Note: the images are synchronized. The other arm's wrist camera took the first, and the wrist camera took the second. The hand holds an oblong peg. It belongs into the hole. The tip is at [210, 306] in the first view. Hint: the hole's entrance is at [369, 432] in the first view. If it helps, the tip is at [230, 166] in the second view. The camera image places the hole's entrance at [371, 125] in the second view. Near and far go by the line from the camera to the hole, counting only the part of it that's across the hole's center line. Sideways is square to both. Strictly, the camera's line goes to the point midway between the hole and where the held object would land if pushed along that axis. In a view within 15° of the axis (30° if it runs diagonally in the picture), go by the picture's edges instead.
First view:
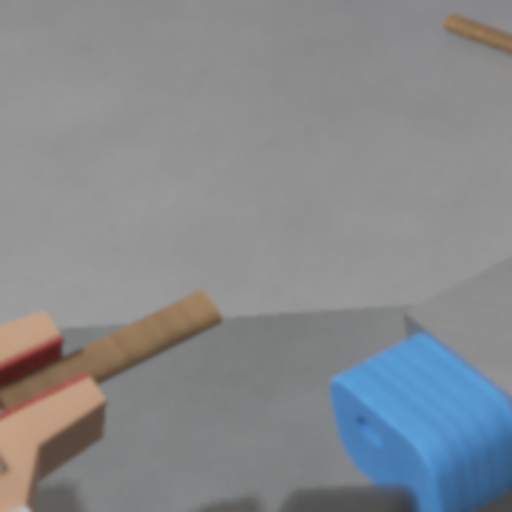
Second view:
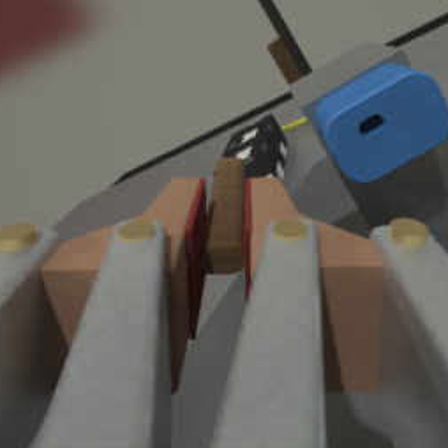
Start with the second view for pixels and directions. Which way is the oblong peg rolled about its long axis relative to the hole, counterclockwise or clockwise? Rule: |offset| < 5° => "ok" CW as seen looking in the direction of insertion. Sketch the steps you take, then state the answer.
Across its tip, its midline runs from [216, 166] to [244, 166]
Matched to the hole, that would run from [218, 173] to [242, 159]
So it's rolled about 31° clockwise
=> Clockwise
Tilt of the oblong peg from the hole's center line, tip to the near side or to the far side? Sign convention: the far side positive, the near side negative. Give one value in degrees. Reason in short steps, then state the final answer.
Tip at [230, 166]
30 mm back along its center line: [225, 221]
If it were straight, that would be at [223, 222]
The difference has a component of 0.2 px to the near side
At about 4.96 px/mm, that's 0.2 / 4.96 = 0.0 mm
Its back end leans asin(0.0 / 30) = 0° that way
=> 0
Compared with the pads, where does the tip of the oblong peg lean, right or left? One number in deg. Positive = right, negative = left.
-1
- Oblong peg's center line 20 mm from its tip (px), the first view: [118, 352]
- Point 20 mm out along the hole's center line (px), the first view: [279, 481]
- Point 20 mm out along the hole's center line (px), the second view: [397, 148]
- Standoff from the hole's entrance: 8.5 mm
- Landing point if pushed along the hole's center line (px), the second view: [232, 155]
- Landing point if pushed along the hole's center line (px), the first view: [248, 288]
